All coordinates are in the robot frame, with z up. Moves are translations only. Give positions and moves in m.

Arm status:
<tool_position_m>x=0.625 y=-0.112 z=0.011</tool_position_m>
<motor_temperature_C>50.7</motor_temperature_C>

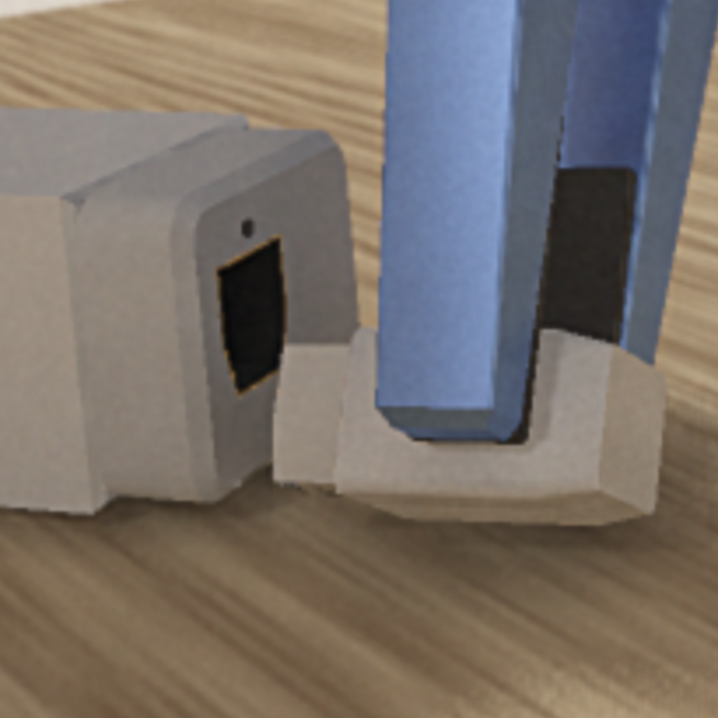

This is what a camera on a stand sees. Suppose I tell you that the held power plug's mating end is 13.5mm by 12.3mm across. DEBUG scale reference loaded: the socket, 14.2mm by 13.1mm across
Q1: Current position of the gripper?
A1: x=0.625 y=-0.112 z=0.011
